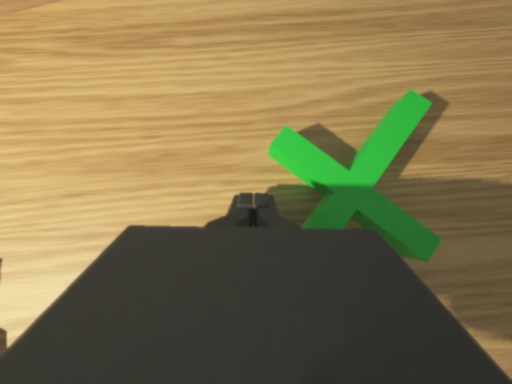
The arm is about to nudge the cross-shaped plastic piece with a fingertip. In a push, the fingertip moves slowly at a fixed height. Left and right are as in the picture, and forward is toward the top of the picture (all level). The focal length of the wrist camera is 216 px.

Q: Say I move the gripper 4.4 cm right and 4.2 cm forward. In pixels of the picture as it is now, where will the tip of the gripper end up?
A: [322, 145]

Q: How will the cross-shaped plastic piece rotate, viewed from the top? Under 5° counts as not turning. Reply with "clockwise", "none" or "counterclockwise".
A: clockwise
